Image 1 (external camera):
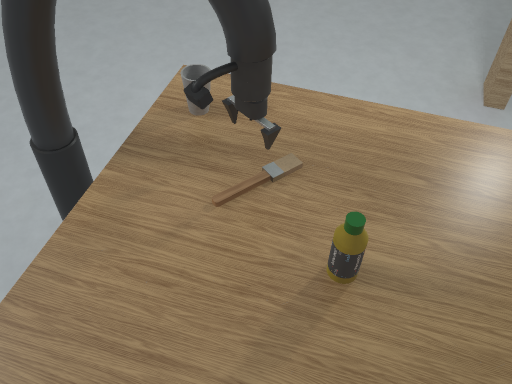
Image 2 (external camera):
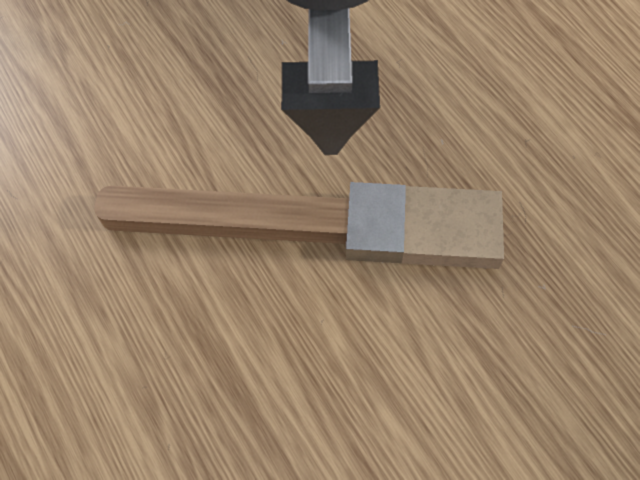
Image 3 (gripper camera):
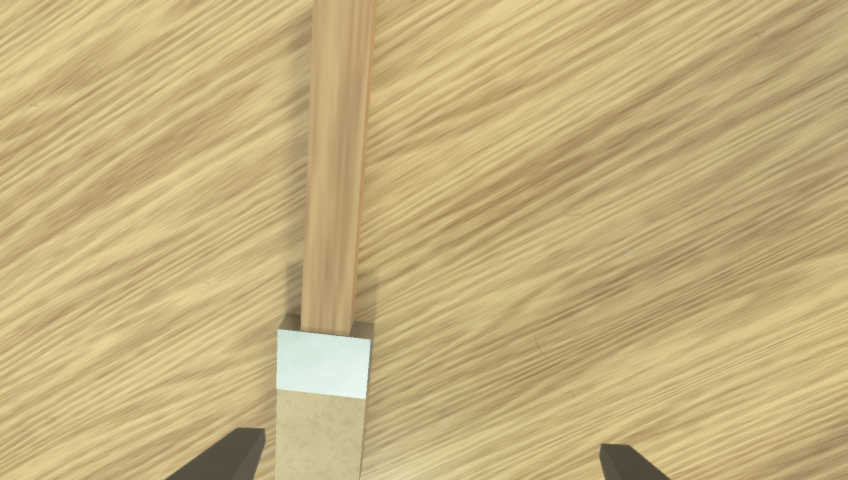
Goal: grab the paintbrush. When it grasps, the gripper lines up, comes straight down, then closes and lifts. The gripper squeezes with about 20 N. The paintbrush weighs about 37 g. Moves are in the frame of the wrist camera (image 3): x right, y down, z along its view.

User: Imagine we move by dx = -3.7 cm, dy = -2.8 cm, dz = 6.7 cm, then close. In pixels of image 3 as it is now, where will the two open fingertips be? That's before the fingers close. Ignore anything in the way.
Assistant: (214, 298) and (443, 307)

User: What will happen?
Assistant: It's held firmly, and lifts cleanly.
